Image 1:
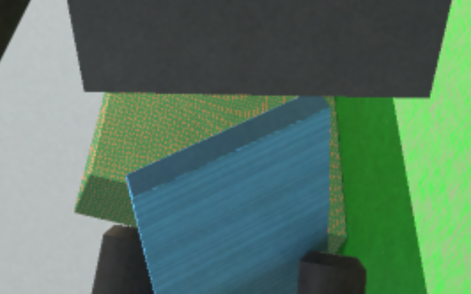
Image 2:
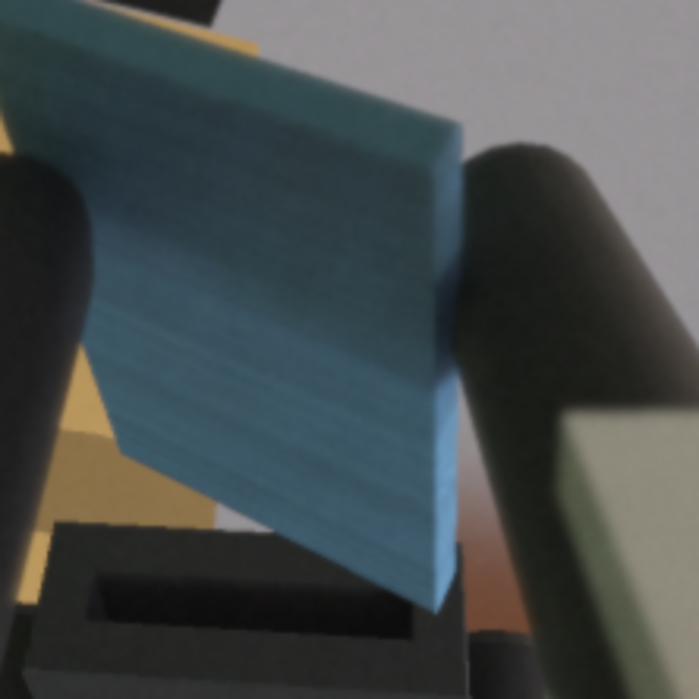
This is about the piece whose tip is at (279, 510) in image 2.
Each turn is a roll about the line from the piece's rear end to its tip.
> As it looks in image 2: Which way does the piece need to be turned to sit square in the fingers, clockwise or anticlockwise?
Anticlockwise
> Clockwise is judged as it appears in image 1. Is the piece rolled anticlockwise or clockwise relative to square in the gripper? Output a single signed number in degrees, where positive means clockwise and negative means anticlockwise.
-30
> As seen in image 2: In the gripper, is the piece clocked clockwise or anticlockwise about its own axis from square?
Clockwise
